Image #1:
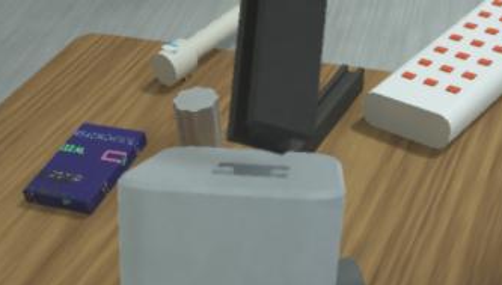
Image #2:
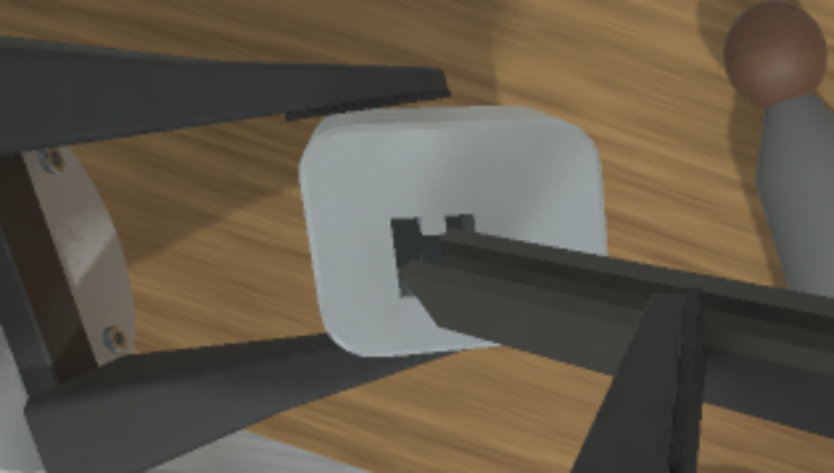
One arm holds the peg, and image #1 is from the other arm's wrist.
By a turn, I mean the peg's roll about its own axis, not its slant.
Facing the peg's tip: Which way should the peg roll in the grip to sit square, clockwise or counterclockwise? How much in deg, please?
29 deg counterclockwise

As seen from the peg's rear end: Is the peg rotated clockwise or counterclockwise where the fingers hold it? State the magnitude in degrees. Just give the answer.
29 deg counterclockwise

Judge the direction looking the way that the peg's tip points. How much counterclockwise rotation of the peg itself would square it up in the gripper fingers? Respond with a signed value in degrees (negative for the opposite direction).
-29

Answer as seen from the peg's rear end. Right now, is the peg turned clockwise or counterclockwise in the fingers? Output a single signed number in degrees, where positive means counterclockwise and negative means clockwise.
29
